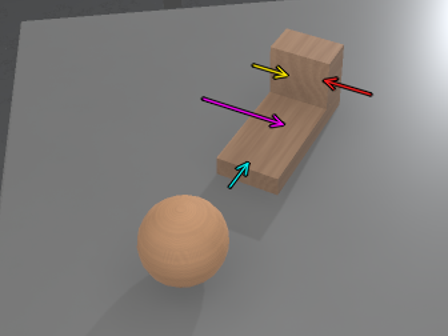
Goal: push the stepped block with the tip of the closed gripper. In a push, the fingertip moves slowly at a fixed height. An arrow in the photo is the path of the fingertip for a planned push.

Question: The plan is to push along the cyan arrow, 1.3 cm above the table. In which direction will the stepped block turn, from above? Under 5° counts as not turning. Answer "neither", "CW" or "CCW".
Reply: neither
